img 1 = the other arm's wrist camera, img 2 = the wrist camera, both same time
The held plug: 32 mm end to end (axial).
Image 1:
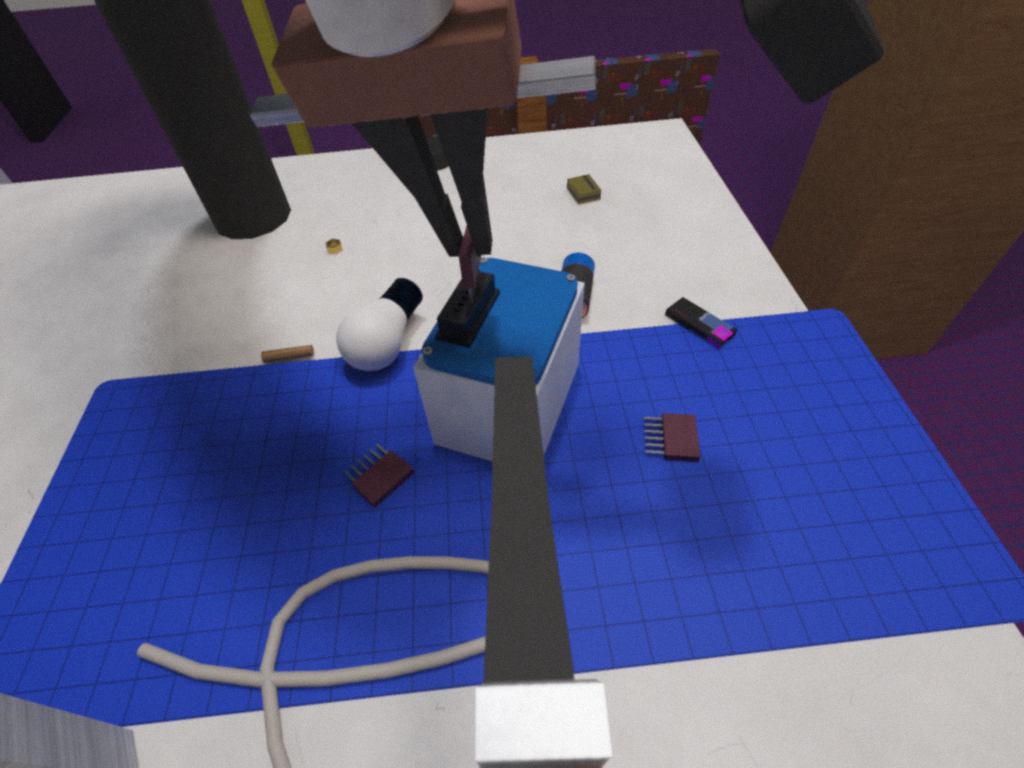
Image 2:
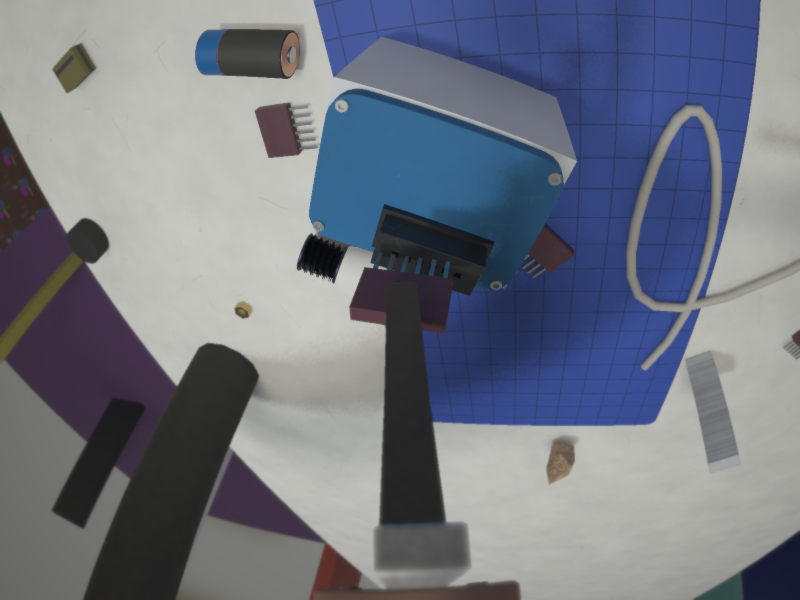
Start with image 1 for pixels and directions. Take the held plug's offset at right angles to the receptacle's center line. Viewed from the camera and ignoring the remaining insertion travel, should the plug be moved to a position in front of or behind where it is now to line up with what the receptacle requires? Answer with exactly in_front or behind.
in_front

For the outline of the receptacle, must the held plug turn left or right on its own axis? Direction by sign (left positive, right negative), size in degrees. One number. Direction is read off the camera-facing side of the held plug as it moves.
14

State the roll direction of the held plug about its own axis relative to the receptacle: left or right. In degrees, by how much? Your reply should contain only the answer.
right, 14°
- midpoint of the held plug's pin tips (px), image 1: (475, 286)
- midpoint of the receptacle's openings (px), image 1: (466, 294)
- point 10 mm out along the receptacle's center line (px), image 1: (464, 280)
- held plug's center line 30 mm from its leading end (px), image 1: (469, 240)
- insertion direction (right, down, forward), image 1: [0.04, 0.64, 0.77]
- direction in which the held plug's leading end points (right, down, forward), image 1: [0.04, 0.64, 0.77]
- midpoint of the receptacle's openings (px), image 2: (426, 265)
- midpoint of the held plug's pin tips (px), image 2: (413, 258)
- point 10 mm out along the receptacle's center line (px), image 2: (422, 282)
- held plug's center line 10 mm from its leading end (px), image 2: (409, 276)
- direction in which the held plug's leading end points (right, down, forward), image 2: [0.19, -0.69, 0.70]
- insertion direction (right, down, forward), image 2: [0.19, -0.69, 0.70]
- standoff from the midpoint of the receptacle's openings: 2.4 mm
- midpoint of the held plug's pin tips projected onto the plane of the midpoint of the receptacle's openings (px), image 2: (414, 254)
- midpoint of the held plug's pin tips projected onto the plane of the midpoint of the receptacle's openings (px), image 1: (475, 289)
